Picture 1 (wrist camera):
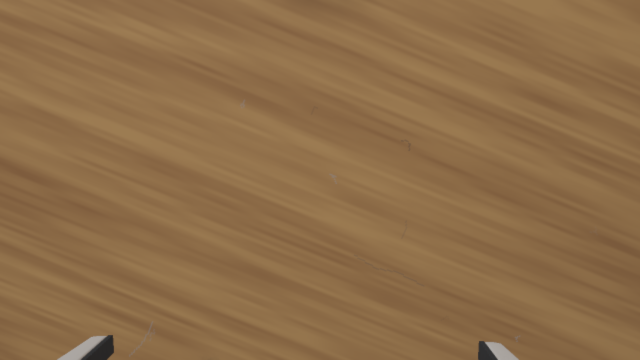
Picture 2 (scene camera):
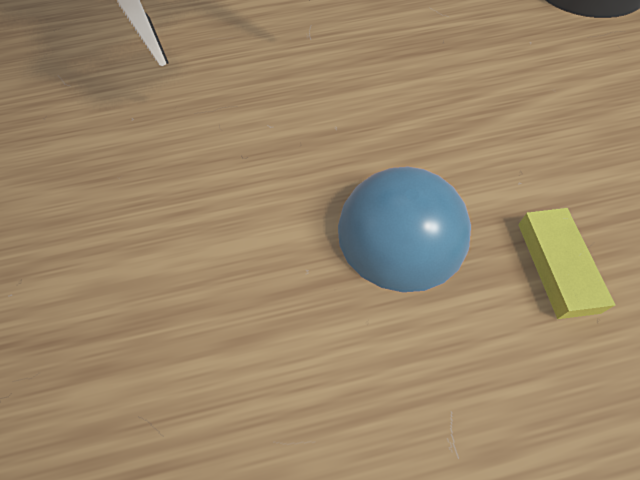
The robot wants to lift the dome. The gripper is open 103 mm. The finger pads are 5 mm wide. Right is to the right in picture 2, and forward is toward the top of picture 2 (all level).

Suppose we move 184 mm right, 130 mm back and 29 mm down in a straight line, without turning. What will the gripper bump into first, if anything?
The dome
